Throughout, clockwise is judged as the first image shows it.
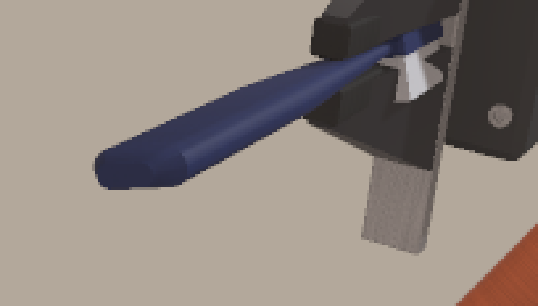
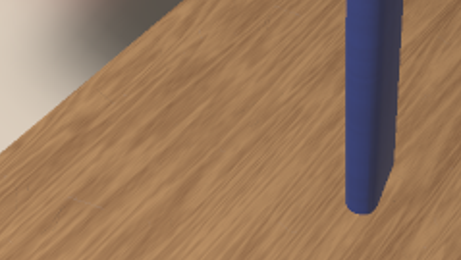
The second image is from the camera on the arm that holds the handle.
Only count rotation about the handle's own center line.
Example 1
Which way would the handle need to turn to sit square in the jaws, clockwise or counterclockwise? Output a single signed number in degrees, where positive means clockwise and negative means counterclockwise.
18
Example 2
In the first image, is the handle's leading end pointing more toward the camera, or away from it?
toward
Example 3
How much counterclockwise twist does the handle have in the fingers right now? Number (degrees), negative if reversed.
18
